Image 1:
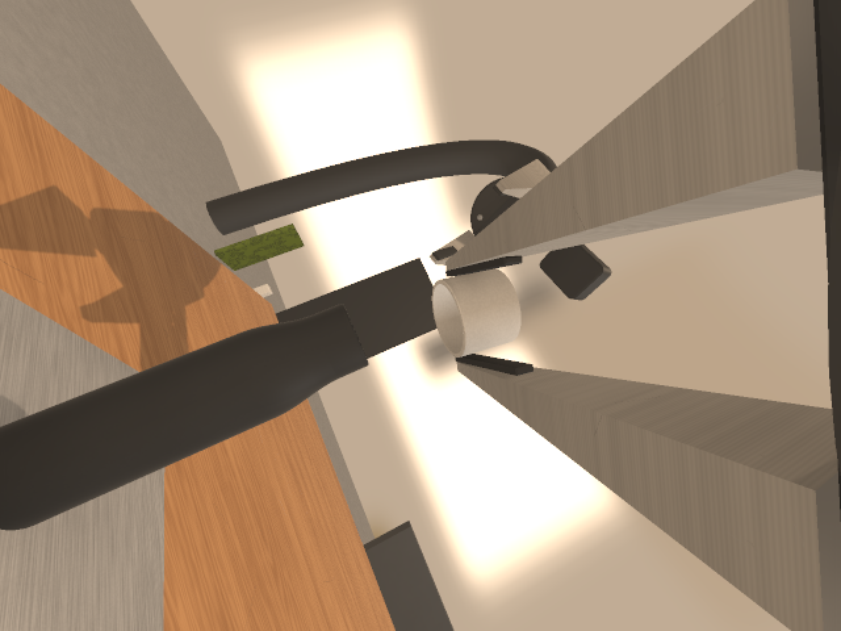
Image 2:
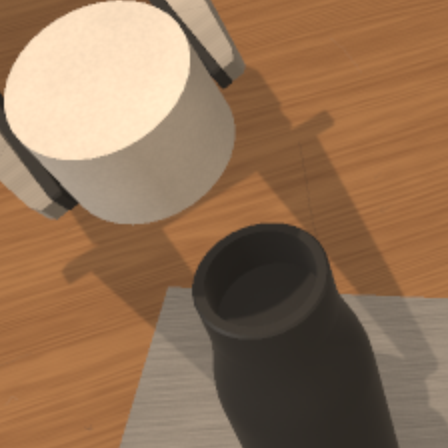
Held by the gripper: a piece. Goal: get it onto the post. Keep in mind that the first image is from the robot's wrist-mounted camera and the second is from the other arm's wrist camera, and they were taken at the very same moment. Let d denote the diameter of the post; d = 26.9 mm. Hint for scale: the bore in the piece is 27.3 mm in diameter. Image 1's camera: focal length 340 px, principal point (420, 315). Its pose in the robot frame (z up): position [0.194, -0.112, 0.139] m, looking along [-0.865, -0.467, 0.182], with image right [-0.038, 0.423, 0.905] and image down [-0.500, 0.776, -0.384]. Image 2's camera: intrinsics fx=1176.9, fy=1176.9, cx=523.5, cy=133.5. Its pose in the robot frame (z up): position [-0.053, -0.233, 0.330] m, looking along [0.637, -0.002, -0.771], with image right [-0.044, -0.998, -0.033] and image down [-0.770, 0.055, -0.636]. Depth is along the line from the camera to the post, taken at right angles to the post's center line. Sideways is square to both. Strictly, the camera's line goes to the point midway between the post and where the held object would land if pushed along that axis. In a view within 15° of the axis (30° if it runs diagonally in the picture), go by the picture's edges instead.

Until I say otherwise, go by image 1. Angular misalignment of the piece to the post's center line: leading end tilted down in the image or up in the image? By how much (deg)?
up, 8°
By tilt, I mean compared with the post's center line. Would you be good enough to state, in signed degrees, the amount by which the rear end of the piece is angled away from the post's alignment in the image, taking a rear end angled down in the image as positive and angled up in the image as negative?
+8°
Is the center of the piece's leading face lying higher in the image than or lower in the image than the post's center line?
lower
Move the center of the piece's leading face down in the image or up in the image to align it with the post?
up
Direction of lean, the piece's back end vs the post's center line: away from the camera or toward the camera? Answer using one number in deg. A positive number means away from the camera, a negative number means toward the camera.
5
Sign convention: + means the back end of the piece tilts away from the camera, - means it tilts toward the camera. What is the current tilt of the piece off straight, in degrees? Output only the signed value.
+5
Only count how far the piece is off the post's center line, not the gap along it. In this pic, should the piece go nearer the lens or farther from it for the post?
Farther
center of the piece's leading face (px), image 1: (446, 319)
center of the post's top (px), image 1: (356, 334)
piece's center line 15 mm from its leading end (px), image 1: (481, 310)
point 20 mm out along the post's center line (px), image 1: (402, 314)
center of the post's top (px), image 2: (260, 277)
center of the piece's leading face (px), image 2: (151, 147)
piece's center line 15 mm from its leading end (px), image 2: (116, 102)
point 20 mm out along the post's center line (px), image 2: (238, 217)
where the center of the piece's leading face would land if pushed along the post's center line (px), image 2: (198, 253)
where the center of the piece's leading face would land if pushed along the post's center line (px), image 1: (364, 354)
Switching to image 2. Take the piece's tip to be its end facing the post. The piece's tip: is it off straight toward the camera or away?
Away, by 6°.
